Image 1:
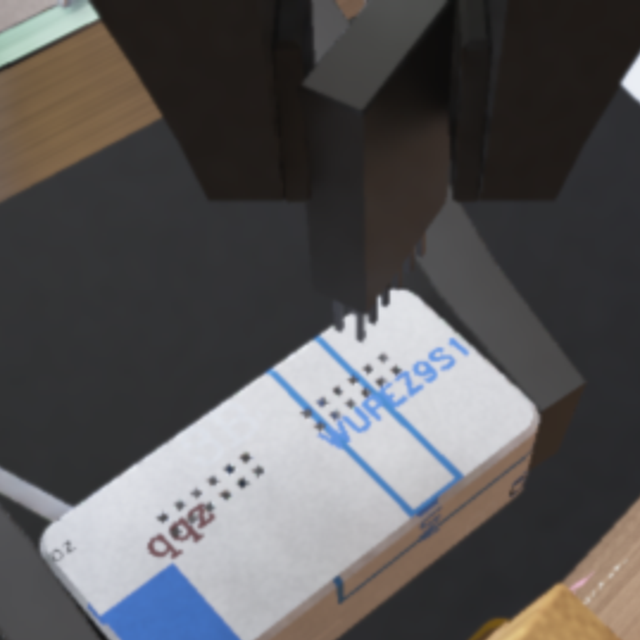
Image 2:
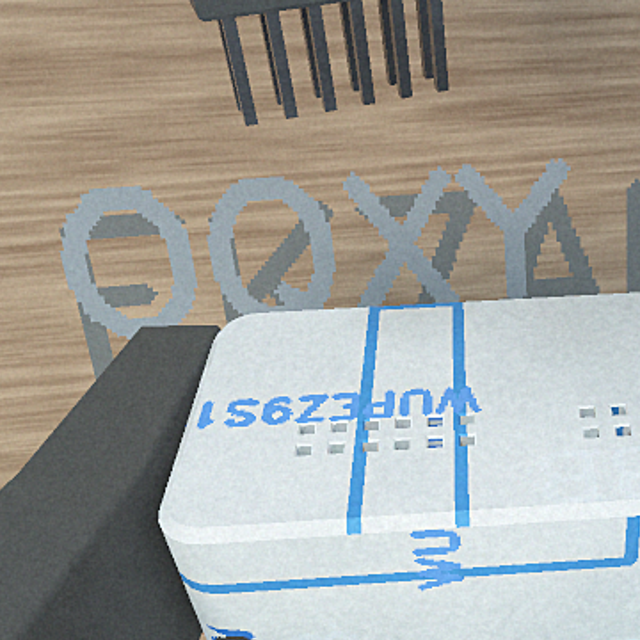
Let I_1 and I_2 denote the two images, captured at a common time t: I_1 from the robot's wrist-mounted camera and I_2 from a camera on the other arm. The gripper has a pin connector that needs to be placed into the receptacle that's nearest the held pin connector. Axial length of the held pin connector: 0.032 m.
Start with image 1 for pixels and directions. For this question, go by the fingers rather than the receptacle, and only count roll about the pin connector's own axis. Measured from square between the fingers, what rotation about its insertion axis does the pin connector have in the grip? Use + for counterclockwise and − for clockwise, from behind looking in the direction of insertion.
-30°
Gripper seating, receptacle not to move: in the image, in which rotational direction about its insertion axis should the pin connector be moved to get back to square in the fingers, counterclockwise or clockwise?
Counterclockwise
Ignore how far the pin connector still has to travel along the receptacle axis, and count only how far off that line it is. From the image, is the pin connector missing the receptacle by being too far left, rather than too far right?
No
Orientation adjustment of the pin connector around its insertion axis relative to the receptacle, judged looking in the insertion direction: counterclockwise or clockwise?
clockwise
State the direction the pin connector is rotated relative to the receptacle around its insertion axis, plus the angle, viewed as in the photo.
counterclockwise, 19°
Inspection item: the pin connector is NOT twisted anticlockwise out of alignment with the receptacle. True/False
False
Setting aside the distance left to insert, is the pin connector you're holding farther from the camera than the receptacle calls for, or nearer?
Nearer
